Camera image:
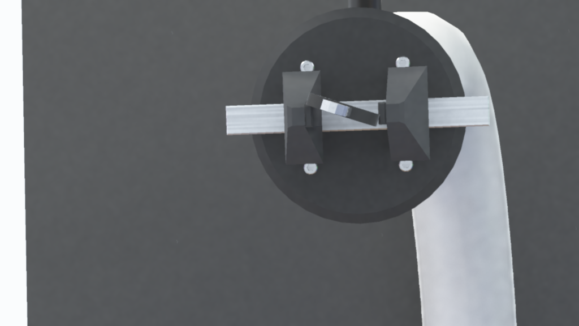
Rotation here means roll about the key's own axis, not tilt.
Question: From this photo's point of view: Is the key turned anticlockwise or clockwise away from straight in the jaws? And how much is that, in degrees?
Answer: 20° clockwise
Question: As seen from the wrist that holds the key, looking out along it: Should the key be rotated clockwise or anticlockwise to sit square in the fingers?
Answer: clockwise
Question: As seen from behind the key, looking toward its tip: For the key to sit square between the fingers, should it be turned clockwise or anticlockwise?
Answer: clockwise
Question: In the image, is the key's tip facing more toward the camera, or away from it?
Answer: toward
